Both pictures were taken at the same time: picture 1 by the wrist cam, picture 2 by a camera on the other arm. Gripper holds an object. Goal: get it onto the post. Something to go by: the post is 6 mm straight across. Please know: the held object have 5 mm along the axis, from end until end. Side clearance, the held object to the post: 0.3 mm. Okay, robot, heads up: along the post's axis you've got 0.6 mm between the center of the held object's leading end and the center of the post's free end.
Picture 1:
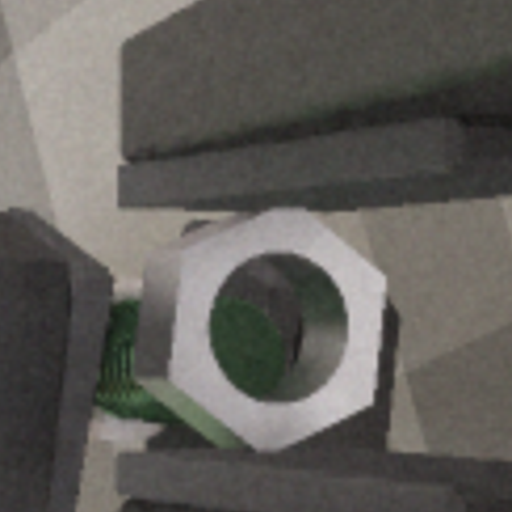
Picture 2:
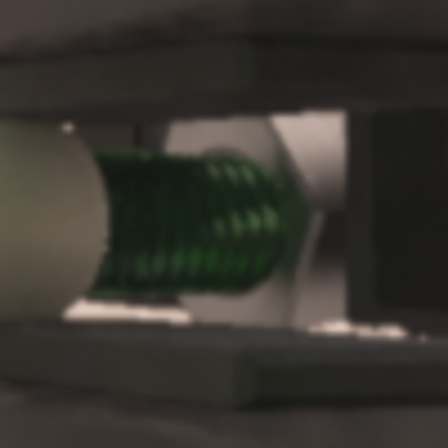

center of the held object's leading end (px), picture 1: (236, 327)
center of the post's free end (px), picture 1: (231, 362)
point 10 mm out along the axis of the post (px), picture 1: (340, 365)
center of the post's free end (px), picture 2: (242, 225)
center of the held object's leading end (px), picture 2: (226, 222)
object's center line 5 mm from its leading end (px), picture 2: (306, 212)
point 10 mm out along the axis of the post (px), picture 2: (400, 229)
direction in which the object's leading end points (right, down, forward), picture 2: [-0.73, 0.04, -0.68]
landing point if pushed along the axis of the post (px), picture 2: (216, 222)
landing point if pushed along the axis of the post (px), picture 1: (230, 327)
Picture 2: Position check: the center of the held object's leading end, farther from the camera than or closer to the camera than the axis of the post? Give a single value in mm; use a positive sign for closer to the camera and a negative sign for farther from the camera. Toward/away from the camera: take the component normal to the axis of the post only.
-1.6
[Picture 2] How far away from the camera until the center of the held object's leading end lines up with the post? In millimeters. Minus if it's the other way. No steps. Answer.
-1.6
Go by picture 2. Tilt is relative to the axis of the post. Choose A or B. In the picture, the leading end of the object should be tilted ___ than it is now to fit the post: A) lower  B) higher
B
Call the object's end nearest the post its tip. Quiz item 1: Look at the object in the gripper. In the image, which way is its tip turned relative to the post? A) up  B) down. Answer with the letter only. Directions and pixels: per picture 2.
B
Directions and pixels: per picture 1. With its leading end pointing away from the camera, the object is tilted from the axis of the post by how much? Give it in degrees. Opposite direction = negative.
6
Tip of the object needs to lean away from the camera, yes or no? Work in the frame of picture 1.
No
